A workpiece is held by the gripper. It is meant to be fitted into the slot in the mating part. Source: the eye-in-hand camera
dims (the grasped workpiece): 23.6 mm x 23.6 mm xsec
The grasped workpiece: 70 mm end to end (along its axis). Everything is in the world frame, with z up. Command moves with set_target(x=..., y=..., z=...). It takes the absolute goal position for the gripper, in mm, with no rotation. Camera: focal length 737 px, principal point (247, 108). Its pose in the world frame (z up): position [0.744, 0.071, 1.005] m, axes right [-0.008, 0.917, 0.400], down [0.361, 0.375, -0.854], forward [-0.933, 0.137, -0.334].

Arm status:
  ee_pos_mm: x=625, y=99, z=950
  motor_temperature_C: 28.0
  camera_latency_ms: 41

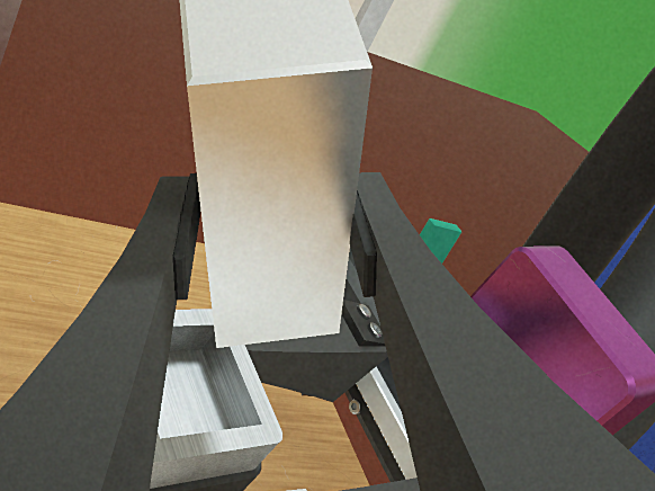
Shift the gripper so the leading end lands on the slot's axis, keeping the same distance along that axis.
set_target(x=622, y=99, z=950)
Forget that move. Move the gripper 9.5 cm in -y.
set_target(x=625, y=4, z=950)
